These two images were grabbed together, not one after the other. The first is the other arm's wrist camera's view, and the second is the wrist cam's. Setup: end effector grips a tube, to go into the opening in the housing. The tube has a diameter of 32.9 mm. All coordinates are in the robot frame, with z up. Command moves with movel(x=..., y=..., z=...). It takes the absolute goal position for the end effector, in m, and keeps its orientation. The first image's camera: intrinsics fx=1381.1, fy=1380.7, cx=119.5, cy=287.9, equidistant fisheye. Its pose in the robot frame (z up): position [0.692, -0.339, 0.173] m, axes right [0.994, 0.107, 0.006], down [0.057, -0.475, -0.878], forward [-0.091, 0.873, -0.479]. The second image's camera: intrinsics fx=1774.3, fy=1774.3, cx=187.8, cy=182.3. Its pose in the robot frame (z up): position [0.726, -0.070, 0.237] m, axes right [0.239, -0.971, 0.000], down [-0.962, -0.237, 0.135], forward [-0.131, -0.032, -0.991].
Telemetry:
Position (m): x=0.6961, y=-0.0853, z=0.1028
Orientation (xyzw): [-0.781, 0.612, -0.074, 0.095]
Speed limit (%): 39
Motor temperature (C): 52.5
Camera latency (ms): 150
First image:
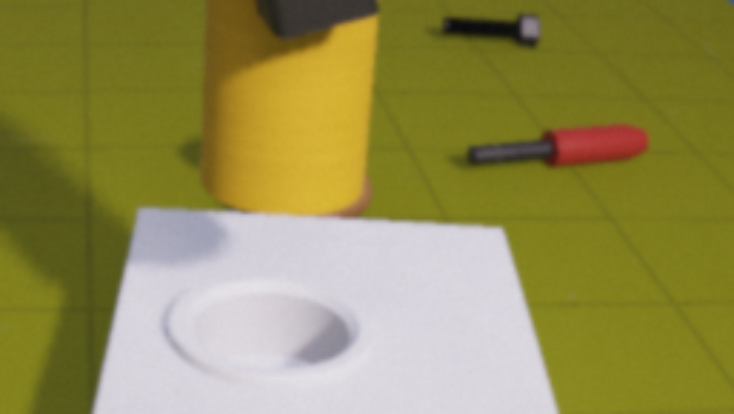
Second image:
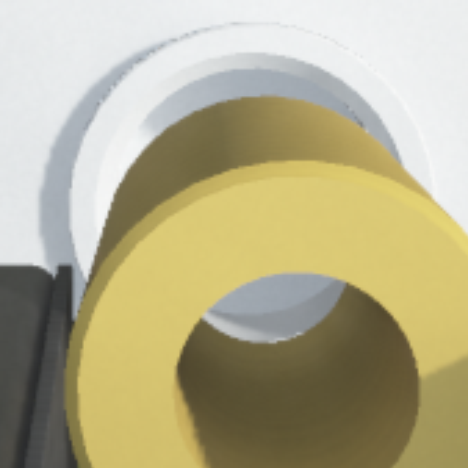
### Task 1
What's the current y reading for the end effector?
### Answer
-0.0853
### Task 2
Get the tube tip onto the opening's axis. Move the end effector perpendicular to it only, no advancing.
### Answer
movel(x=0.6961, y=-0.0853, z=0.1028)
